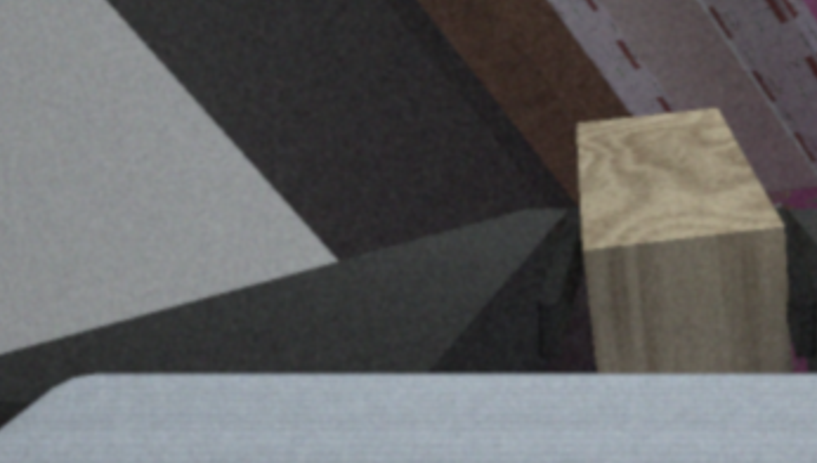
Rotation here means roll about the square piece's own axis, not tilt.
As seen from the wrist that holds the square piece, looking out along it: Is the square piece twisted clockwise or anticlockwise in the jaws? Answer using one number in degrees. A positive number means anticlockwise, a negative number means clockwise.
5
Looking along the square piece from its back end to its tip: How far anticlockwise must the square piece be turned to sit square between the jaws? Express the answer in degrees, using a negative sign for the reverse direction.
-5
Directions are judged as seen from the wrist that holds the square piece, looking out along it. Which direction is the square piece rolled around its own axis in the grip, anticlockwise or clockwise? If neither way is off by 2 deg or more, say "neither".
Anticlockwise
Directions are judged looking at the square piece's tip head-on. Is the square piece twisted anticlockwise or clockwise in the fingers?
Clockwise
